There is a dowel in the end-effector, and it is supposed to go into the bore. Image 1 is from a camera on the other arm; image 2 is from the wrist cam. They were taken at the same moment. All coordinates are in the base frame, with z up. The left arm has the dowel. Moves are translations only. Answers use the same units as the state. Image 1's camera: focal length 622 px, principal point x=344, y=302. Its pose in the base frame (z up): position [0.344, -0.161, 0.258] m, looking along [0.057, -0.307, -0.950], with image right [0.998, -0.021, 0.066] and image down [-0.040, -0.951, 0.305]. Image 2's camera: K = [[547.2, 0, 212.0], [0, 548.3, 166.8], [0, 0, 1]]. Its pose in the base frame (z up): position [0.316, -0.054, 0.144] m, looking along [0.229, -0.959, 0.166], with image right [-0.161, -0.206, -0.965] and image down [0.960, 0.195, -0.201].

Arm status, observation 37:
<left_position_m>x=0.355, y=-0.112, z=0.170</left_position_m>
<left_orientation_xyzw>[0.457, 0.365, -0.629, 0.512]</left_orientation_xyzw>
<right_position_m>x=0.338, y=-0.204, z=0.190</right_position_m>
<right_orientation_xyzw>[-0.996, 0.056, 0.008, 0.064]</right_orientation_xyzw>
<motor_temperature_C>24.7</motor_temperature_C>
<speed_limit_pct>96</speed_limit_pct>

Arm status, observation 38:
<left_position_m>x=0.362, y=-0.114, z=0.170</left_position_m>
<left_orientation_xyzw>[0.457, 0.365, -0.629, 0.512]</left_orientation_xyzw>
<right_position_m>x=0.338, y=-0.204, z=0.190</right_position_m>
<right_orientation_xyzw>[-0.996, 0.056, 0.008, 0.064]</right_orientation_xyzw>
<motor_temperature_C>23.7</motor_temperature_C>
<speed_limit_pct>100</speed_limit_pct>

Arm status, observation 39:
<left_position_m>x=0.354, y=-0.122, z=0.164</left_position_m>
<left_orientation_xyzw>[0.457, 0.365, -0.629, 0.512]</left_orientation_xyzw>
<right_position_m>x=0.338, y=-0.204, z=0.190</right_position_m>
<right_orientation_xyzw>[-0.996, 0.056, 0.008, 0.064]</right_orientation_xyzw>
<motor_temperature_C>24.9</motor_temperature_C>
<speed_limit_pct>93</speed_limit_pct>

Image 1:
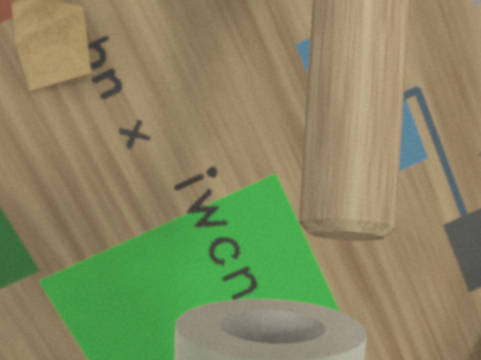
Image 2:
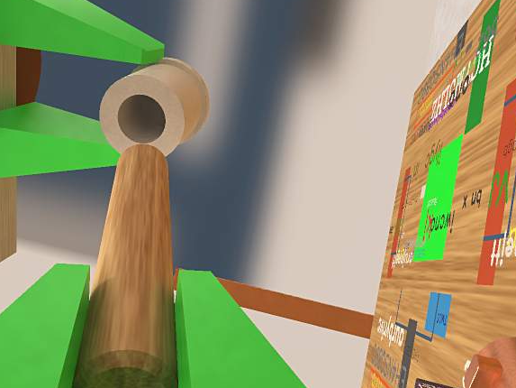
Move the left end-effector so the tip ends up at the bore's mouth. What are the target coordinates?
x=0.345, y=-0.132, z=0.169
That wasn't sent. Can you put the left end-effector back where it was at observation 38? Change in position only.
x=0.008, y=0.008, z=0.006
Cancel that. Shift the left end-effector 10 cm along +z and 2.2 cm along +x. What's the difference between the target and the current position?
x=0.022, y=0.000, z=0.100
